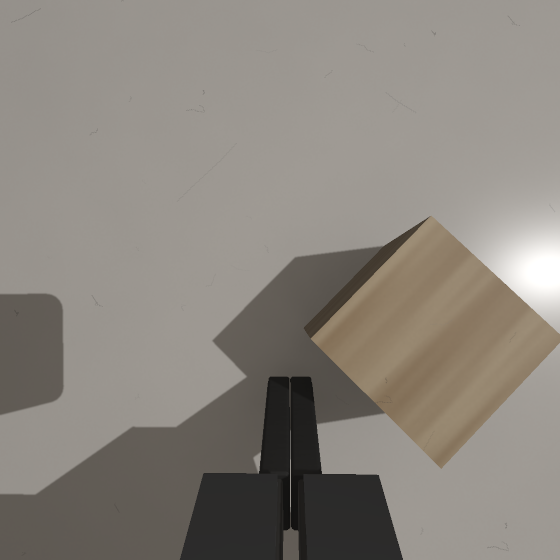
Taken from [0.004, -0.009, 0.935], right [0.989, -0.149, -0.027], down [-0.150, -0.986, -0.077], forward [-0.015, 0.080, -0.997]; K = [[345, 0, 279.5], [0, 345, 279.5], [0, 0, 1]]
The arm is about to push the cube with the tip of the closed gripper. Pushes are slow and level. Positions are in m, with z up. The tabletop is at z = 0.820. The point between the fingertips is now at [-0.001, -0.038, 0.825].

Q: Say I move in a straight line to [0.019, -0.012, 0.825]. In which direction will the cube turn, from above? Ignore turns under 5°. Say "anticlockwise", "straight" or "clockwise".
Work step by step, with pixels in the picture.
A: The push goes from [290, 399] to [337, 308].
In the picture, it goes mostly up.
The center of mass is at [406, 332]. Projected to the push's height, it's at [391, 328].
The push's line passes left of the center of mass.
Pushing up, left of the center of mass, turns it clockwise.
Answer: clockwise

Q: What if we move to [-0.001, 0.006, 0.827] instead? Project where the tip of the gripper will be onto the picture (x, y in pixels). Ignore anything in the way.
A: [269, 259]

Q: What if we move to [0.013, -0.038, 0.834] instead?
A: [338, 402]
